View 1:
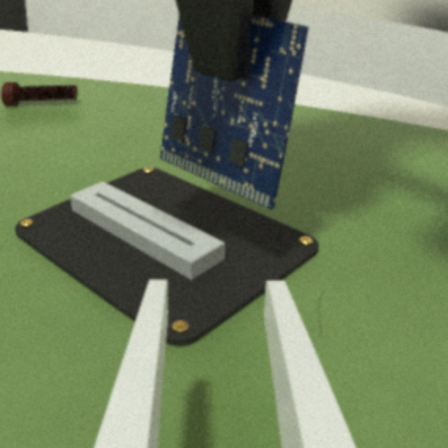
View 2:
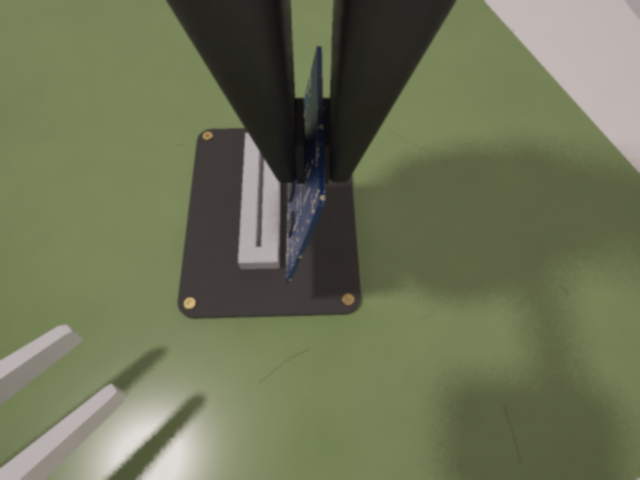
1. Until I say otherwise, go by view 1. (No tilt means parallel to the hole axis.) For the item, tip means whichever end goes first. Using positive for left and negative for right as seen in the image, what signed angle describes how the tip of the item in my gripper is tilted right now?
9°
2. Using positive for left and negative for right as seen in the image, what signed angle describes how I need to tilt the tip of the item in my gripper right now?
-9°
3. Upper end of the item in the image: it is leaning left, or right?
right
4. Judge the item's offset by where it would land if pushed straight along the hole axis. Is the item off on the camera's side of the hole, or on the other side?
the camera's side
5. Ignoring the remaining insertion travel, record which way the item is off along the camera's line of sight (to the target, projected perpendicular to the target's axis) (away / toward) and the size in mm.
Toward, 6.8 mm
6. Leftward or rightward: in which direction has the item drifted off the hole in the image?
Rightward
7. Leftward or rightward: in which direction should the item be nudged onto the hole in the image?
Leftward
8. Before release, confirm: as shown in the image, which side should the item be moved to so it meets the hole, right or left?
Left
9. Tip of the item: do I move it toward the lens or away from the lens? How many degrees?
Away from the lens, 7°
